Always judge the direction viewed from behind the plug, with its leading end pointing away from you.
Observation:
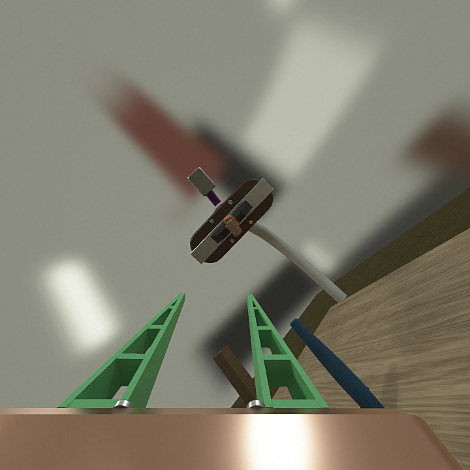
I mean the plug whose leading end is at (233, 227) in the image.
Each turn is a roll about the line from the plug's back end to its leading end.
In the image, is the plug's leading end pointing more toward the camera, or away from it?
toward
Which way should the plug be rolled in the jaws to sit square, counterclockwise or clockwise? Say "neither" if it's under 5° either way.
clockwise
